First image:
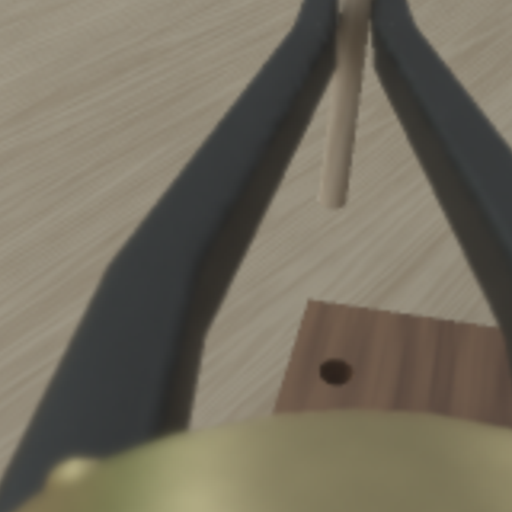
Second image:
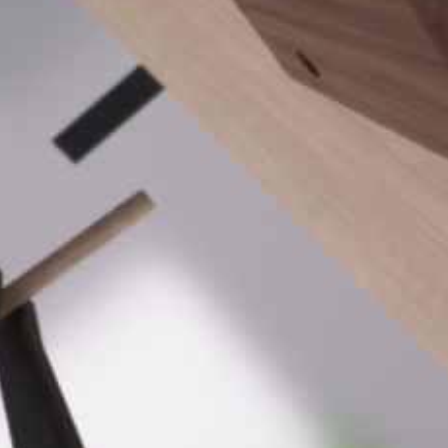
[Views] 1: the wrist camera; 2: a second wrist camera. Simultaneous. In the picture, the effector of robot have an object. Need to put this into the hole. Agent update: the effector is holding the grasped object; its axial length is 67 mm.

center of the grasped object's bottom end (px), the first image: [332, 202]
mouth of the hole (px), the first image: [336, 371]
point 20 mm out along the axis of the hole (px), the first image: [337, 299]
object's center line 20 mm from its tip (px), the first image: [342, 117]
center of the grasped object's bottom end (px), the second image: [149, 198]
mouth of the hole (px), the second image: [307, 64]
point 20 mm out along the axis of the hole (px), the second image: [230, 127]
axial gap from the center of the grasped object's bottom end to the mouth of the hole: 42.6 mm
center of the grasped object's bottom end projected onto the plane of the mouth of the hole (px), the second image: [307, 68]
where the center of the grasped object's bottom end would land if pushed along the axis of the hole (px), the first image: [329, 363]
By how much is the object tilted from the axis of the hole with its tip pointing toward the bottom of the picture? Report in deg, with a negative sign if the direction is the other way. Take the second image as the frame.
4
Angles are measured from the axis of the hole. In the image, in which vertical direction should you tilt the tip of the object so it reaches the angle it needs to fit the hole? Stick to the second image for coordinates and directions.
Up
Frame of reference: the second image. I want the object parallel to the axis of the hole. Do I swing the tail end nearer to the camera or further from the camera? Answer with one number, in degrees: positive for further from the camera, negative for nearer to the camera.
4
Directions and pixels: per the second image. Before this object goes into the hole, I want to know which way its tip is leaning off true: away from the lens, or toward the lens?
Away from the lens
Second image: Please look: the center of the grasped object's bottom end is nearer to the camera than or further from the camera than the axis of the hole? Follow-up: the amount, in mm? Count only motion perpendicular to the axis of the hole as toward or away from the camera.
2.6 mm further
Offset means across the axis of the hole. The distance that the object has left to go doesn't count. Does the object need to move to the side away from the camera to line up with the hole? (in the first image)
No
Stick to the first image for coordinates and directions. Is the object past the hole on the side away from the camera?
Yes
